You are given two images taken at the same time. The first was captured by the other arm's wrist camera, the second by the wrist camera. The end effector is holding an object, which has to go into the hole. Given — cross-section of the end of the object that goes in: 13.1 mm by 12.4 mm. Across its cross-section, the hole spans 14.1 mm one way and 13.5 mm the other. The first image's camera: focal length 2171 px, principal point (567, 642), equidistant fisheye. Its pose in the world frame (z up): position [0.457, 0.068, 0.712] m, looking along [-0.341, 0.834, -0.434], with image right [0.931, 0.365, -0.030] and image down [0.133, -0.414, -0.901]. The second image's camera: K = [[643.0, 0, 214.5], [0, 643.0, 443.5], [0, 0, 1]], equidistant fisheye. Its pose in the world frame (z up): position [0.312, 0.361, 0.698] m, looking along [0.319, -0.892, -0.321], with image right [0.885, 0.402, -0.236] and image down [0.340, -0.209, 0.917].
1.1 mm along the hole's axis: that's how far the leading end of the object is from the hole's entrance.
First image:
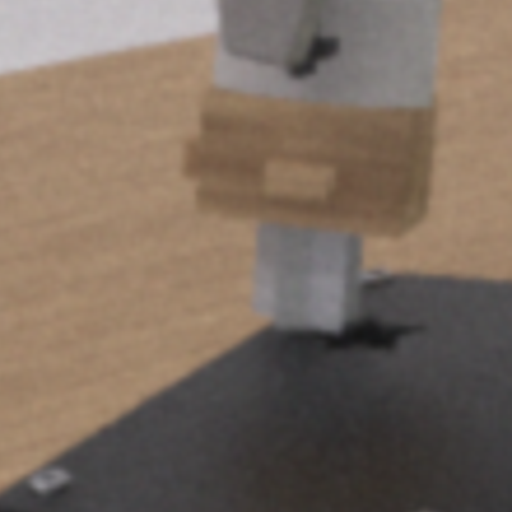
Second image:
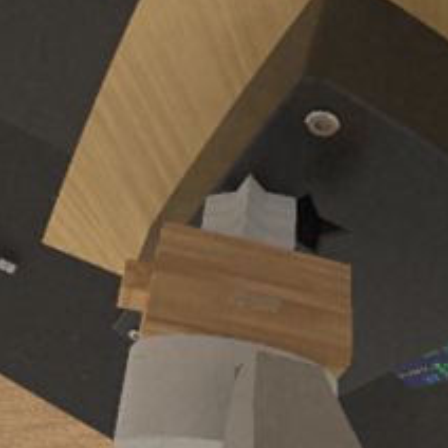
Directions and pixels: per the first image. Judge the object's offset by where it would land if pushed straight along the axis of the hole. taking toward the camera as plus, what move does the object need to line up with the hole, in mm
+4.5 mm
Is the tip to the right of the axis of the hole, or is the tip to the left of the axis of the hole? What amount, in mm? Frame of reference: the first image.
Left, 6.7 mm
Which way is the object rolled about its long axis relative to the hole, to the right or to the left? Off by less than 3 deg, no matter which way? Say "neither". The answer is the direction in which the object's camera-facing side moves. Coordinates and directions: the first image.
Right
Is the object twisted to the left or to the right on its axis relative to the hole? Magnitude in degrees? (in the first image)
Right, 12 deg
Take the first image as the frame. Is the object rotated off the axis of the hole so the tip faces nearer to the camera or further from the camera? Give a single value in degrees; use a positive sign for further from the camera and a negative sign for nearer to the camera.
-2
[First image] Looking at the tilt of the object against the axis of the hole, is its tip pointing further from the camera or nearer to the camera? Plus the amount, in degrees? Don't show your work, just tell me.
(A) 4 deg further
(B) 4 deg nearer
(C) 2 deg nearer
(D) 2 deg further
C
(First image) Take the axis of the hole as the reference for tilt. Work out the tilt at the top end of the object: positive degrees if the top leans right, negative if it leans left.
+8°
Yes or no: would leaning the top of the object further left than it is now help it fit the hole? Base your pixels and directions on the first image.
yes
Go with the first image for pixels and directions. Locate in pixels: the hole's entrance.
(362, 334)
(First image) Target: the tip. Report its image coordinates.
(305, 319)
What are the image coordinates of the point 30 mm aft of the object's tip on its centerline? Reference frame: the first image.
(323, 76)
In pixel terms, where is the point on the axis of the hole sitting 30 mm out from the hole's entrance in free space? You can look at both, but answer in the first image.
(346, 89)
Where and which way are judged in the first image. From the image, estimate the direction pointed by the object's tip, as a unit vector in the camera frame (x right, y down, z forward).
[-0.10, 0.92, 0.39]
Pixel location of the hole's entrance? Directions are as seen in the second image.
(296, 226)
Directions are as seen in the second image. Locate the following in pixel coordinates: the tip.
(251, 205)
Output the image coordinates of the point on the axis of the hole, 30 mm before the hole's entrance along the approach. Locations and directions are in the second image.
(256, 399)
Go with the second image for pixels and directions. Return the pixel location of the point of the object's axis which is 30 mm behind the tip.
(234, 383)
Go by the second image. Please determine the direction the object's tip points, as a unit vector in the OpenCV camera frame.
[0.10, -0.92, 0.37]
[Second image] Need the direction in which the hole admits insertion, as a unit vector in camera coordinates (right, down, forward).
[0.24, -0.92, 0.32]
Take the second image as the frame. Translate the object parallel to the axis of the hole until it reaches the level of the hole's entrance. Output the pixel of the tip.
(253, 200)
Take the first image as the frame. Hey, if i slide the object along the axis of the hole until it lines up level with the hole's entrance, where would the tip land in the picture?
(306, 327)
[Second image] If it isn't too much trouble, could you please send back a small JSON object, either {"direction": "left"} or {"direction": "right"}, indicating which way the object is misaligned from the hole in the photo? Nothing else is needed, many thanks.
{"direction": "left"}
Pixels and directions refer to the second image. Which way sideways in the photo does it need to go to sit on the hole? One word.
right
